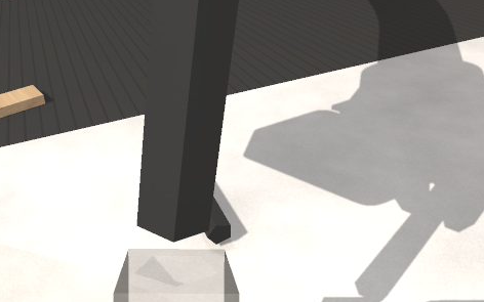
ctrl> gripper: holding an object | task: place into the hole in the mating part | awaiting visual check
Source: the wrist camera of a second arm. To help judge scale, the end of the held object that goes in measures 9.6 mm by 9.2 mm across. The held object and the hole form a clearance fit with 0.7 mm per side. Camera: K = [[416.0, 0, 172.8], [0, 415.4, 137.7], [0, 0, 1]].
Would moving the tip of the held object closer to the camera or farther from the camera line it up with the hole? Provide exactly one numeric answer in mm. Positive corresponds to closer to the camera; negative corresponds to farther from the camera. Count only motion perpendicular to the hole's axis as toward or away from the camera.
-0.5

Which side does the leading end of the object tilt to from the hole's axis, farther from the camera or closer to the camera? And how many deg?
13° farther

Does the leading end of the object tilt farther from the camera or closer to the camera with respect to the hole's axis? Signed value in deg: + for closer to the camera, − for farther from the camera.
-13

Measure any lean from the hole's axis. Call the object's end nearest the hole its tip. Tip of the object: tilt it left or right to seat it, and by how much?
Right by 5°

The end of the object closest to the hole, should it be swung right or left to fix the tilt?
It should be swung right.
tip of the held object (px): [172, 222]
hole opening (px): [176, 268]
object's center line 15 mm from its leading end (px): [183, 116]
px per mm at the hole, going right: 7.2
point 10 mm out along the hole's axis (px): [176, 197]
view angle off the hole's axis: 68°
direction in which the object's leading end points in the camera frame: [-0.09, 0.95, 0.30]
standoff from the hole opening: 6.6 mm
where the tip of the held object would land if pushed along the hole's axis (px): [172, 269]
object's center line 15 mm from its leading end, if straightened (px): [172, 112]
